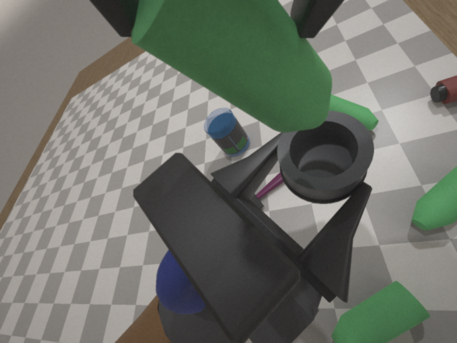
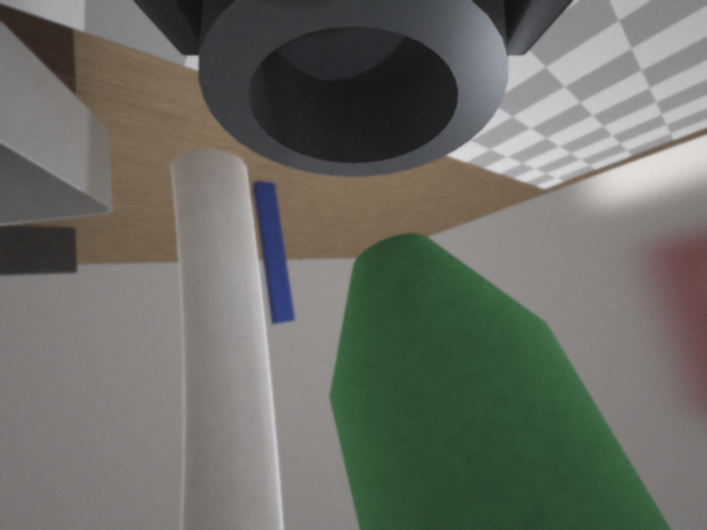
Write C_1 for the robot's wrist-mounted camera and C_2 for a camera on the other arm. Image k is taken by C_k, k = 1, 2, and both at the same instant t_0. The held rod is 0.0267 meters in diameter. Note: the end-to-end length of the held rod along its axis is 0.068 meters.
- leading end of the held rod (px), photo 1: (313, 114)
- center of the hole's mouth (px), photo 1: (321, 148)
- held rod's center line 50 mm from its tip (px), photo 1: (224, 35)
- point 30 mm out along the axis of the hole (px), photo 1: (324, 111)
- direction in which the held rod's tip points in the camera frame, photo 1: [0.72, 0.22, 0.66]
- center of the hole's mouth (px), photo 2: (353, 115)
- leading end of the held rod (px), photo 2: (392, 258)
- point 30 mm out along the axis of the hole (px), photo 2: (353, 313)
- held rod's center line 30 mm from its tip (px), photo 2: (489, 502)
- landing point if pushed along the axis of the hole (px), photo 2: (389, 120)
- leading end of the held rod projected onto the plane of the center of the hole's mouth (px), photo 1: (313, 140)
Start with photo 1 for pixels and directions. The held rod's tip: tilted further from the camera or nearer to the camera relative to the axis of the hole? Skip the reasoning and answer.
further
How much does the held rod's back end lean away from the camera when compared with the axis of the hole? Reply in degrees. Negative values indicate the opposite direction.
-7
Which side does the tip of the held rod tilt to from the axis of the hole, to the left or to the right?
right
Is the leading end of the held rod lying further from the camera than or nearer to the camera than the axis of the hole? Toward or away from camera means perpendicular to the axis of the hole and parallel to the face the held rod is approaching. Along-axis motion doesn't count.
further
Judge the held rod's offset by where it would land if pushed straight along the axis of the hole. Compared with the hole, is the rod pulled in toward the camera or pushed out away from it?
Pushed out
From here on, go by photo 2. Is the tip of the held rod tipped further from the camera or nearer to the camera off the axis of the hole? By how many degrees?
further, 19°
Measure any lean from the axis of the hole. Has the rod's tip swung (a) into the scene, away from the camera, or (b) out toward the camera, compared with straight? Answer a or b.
a
